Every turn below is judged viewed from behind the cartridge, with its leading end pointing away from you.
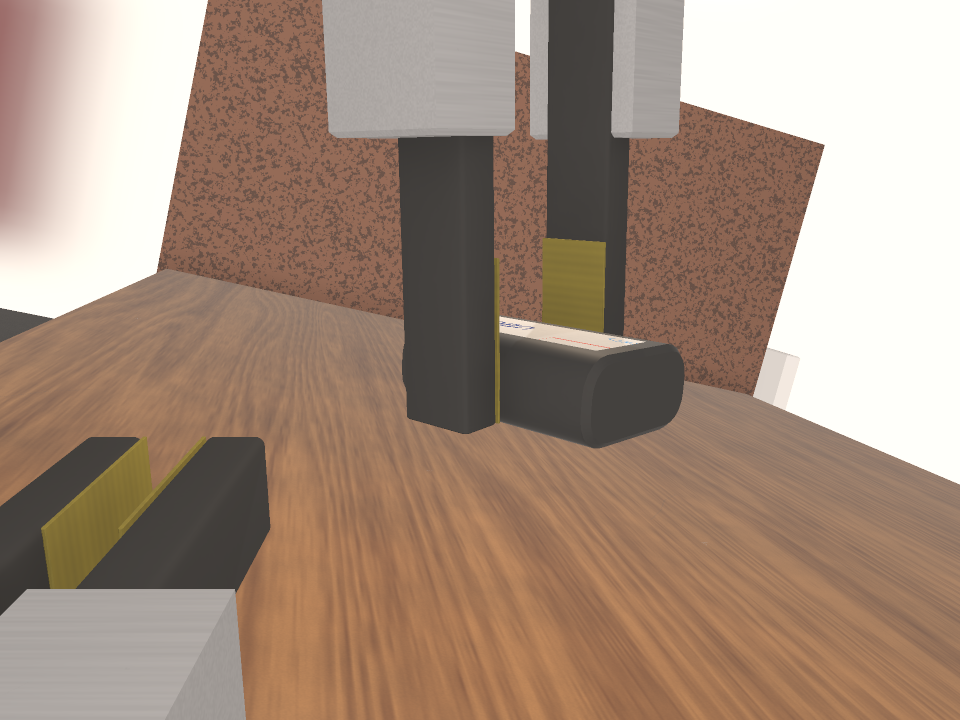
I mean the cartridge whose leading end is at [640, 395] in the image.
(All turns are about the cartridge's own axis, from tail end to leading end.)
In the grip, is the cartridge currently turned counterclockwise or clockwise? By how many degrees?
counterclockwise, 4.1°
